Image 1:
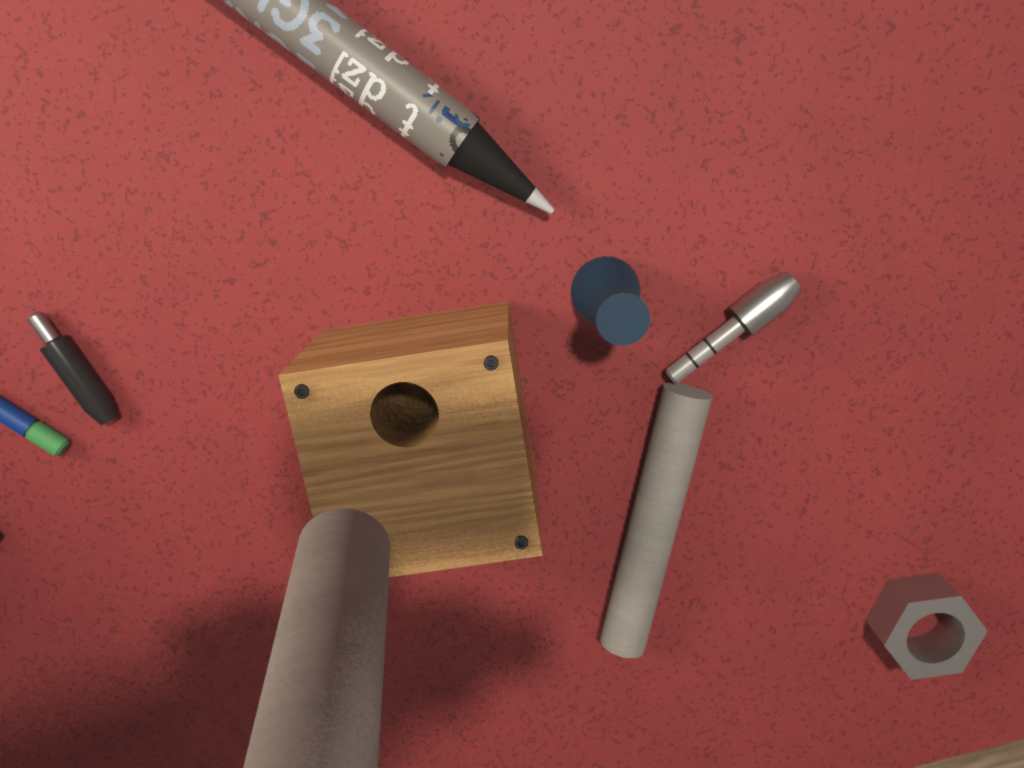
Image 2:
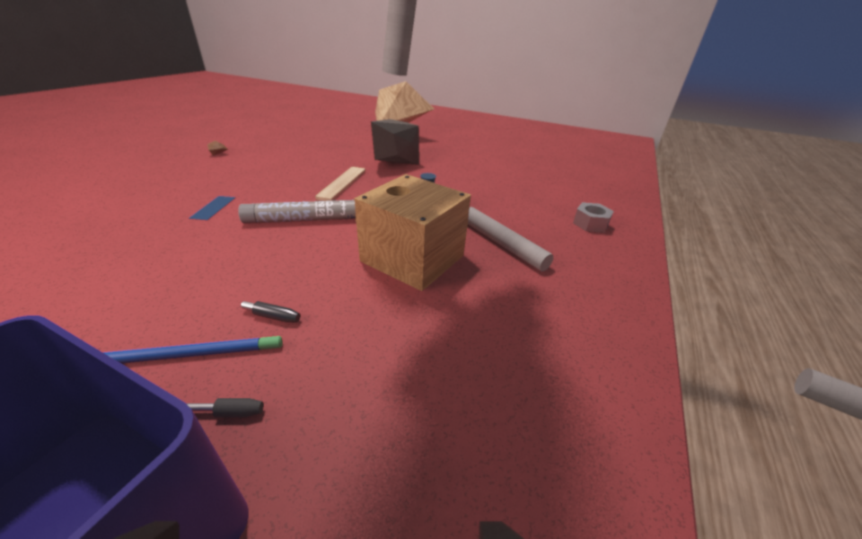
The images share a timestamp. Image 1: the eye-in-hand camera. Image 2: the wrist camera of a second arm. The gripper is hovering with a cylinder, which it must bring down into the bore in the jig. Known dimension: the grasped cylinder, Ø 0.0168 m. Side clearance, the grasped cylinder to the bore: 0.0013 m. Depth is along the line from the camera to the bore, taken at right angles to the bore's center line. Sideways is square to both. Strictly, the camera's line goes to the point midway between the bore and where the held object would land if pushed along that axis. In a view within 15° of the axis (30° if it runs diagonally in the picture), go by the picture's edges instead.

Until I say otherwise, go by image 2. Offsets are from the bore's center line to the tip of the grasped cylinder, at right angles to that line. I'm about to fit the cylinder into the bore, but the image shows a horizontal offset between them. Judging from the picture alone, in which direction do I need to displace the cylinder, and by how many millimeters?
Right, 1.7 mm.
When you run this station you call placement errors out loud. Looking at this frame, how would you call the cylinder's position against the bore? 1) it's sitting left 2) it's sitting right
1
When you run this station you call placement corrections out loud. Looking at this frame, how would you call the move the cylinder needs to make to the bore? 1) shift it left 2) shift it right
2
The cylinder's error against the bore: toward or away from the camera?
Away
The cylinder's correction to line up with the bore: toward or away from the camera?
Toward
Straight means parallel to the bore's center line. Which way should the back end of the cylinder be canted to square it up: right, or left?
It should be canted left.
